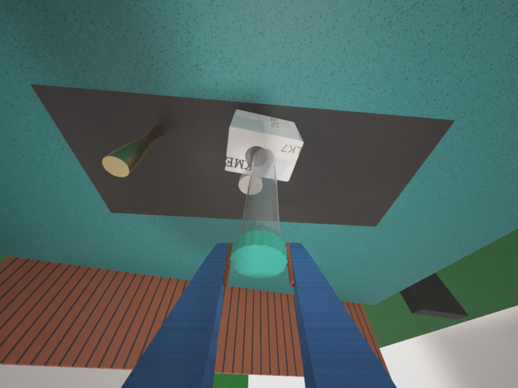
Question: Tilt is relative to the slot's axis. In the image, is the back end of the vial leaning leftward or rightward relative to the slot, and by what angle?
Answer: Leftward, 3°
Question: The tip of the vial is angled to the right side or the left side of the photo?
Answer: It is angled to the right side.
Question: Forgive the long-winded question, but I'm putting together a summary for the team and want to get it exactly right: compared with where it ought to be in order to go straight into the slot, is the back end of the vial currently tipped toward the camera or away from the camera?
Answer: Toward
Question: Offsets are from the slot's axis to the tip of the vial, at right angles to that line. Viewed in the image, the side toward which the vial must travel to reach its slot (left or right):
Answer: Left
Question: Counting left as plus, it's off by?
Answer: -8 mm
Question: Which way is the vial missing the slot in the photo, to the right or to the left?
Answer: It's missing it to the right.
